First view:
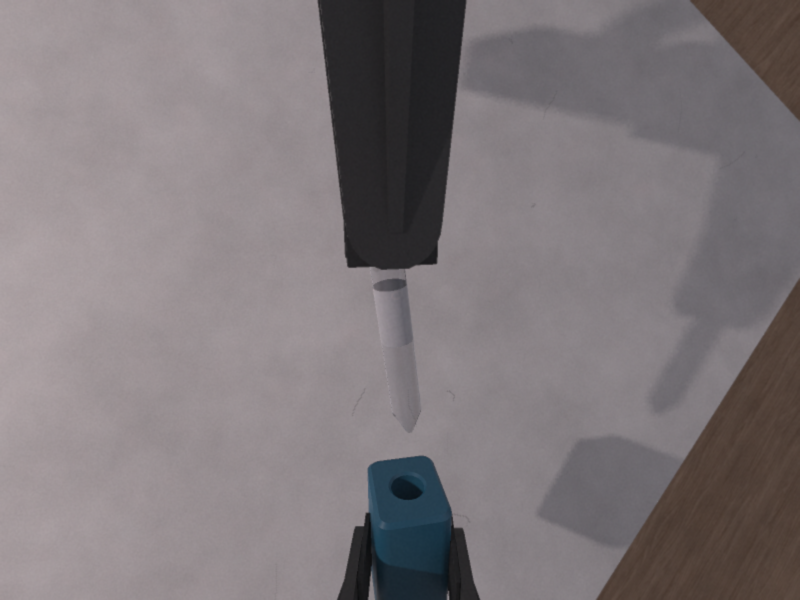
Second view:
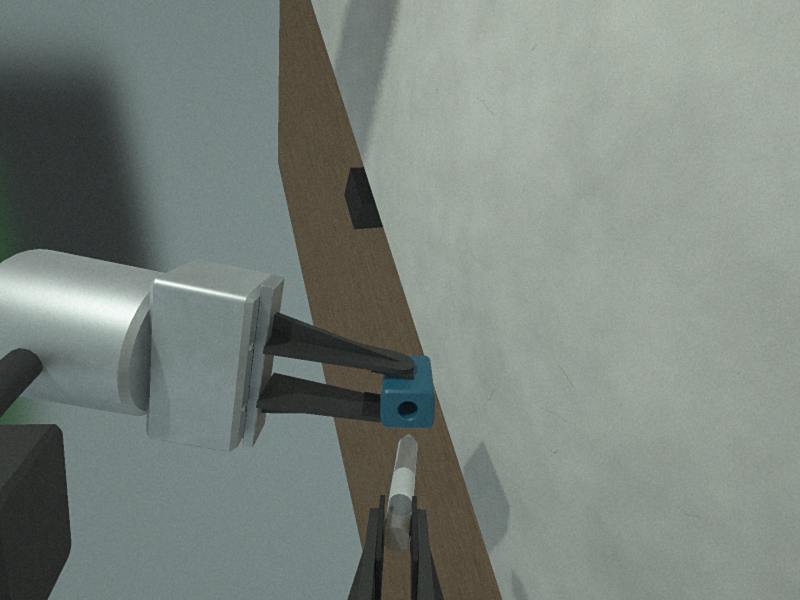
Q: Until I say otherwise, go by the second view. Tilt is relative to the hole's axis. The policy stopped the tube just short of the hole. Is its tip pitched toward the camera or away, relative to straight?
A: Its tip is pitched away from the camera.

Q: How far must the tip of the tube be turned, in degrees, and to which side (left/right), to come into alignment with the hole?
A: 4 degrees, left
